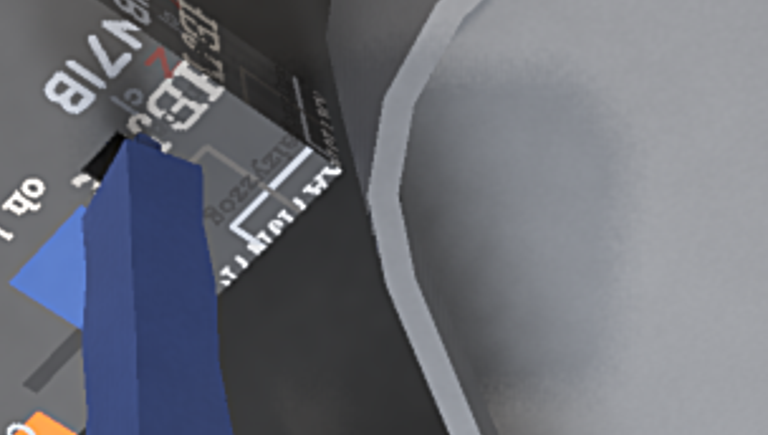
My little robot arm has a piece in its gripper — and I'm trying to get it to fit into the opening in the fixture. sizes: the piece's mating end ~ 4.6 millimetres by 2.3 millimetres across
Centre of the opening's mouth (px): [112, 159]
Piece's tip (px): [138, 142]
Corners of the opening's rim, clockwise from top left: [117, 132], [142, 149], [107, 186], [83, 170]
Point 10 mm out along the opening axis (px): [113, 225]
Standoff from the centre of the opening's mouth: 0 mm
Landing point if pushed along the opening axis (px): [138, 141]
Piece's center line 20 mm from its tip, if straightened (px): [143, 281]
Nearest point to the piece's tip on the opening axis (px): [112, 161]

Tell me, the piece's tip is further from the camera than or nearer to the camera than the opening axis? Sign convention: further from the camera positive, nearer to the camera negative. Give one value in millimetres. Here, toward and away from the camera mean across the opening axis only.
-2

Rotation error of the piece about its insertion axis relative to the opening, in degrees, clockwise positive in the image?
-14

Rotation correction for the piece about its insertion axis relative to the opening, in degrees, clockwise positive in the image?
+14

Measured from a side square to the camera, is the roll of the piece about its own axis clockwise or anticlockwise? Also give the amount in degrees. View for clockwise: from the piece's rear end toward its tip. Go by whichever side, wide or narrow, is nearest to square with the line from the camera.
28 degrees clockwise

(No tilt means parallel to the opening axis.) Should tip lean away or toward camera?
away

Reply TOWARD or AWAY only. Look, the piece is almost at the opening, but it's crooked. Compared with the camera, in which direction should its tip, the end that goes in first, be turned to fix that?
AWAY
